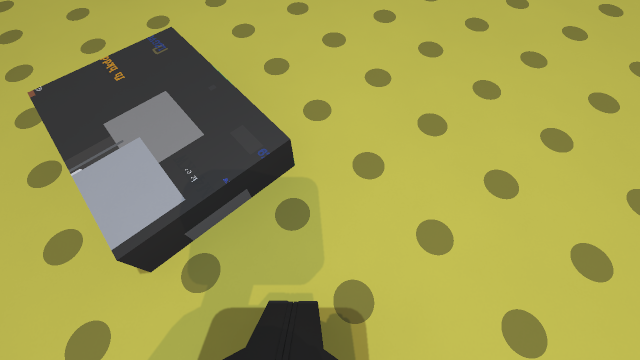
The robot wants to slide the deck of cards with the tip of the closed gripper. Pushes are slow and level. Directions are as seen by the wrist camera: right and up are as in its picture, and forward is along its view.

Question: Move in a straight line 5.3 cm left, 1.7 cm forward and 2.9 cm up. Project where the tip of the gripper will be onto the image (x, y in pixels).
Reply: [161, 224]

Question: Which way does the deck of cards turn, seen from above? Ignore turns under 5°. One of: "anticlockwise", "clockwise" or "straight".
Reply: clockwise
